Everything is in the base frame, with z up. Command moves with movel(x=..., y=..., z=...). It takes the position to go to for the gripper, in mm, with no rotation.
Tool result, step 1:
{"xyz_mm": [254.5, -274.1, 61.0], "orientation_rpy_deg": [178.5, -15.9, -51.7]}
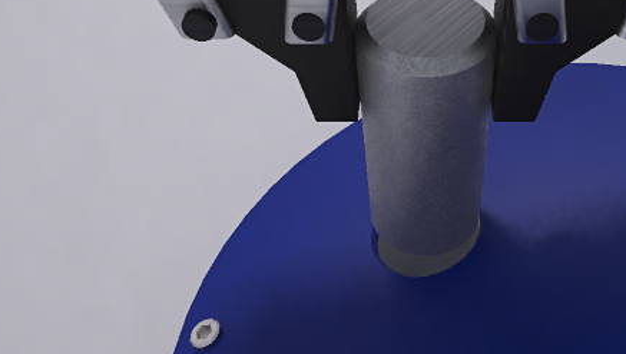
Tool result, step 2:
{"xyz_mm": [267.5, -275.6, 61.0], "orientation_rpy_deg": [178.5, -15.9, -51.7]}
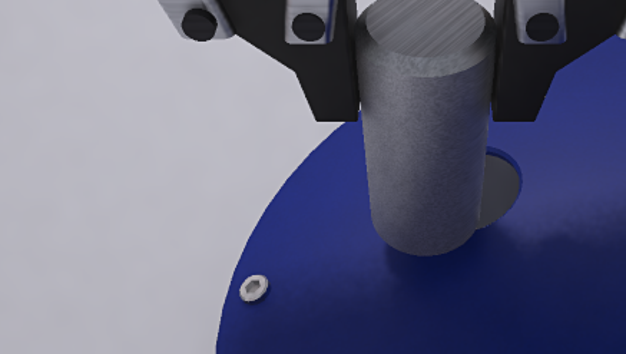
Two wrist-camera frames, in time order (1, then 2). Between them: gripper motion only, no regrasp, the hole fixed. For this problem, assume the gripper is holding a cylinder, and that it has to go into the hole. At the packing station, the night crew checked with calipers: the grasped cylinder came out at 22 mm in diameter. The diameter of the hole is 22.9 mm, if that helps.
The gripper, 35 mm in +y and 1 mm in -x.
movel(x=266.5, y=-240.6, z=61.0)
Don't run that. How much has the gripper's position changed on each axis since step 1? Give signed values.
[13.0, -1.5, 0.0]
